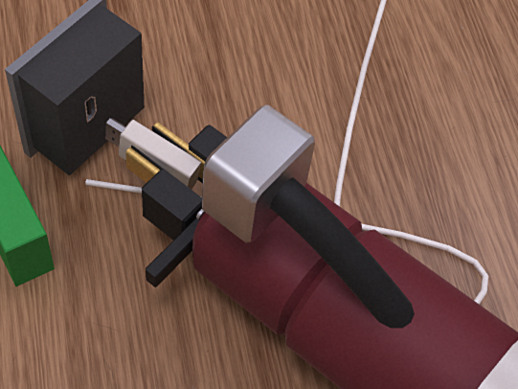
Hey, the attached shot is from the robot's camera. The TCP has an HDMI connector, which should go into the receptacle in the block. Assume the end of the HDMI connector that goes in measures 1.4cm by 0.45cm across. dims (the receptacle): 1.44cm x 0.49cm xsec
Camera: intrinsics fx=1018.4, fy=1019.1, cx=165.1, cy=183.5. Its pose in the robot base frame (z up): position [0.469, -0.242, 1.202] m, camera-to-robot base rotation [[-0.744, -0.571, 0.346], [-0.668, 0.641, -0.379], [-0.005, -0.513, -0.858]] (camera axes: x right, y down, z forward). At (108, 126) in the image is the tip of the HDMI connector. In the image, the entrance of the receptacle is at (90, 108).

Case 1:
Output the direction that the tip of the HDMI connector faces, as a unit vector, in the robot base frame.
[0.98, 0.15, 0.11]
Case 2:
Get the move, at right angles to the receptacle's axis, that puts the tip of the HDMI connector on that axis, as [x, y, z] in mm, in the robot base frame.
[0.0, 0.0, 4.7]
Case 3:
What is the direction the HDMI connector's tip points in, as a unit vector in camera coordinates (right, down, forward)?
[-0.83, -0.52, 0.19]
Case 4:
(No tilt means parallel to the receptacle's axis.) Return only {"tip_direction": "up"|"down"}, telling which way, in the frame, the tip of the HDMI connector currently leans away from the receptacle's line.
{"tip_direction": "down"}
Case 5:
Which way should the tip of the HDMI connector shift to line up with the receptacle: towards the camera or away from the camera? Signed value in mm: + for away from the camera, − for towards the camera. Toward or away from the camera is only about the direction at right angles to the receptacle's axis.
-4.3
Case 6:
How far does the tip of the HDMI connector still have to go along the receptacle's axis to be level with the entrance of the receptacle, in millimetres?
10.2 mm
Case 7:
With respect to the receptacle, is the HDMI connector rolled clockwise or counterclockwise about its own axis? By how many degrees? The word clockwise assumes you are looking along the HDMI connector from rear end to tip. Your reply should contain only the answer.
0 degrees
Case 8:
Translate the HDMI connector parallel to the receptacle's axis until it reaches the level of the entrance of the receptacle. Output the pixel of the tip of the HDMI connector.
(91, 114)
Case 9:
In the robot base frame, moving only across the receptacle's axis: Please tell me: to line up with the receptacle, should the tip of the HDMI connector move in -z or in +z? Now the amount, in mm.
4.7 mm +z
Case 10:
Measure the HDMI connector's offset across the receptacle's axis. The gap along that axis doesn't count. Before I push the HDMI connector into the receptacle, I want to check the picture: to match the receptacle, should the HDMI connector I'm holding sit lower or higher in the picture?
higher
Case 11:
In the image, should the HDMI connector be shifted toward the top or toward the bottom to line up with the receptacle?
Toward the top
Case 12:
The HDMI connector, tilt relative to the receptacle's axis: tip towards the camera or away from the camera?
Towards
